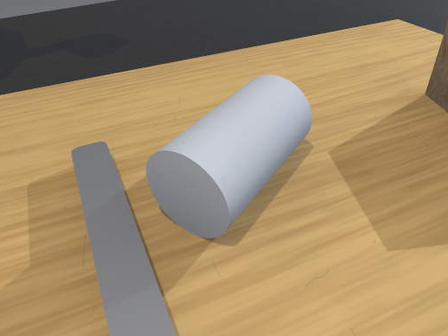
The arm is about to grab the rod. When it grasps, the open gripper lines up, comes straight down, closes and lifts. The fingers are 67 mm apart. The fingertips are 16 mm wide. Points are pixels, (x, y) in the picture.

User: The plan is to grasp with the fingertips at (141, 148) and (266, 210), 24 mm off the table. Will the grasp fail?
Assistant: No.
